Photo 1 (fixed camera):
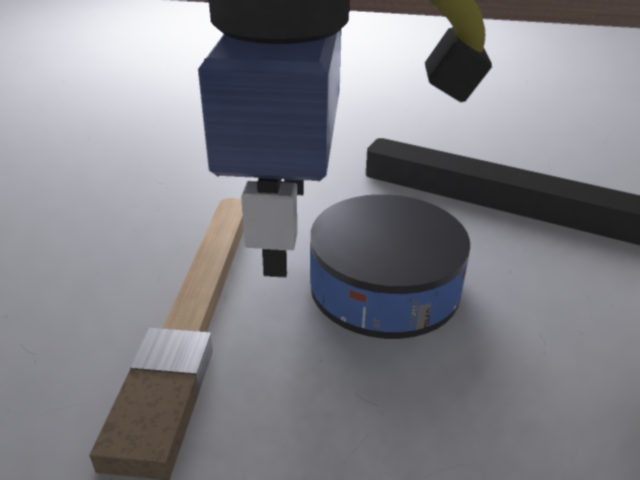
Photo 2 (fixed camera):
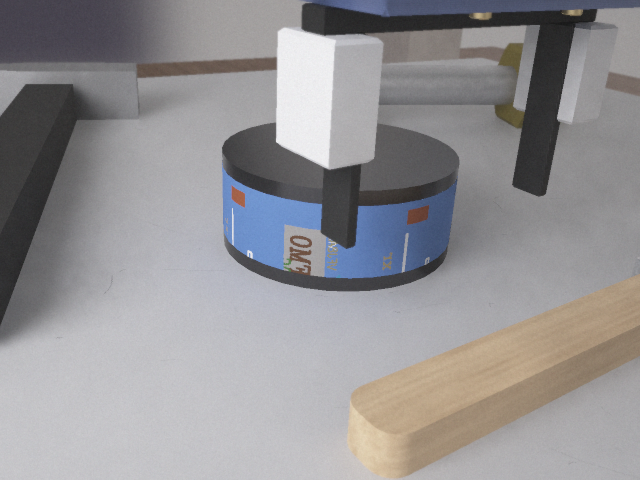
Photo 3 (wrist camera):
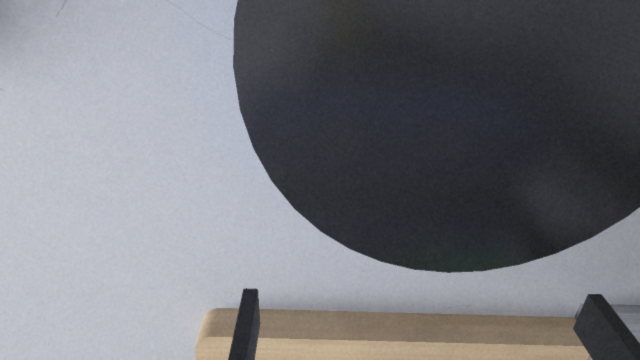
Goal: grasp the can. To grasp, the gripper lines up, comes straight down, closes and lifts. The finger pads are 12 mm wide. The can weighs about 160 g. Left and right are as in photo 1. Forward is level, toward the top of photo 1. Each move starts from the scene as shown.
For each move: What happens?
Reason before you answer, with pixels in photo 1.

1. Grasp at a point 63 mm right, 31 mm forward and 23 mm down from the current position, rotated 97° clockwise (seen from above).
Open fingertips: (331, 226) and (453, 241)
Their height above the table: 9 mm
Way in: clear.
The fingers overlap it by 26 mm from their tips.
They meet a corner or a slope.
That's too steep for friction to hold.
Answer: It slips out as the fingers close.

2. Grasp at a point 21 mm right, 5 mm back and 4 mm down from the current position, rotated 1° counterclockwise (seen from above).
Open fingertips: (318, 286) and (328, 206)
Their height above the table: 27 mm
Way in: clear.
The fingers overlap it by 8 mm from their tips.
They meet a corner or a slope.
That's too steep for friction to hold.
Answer: It slips out as the fingers close.
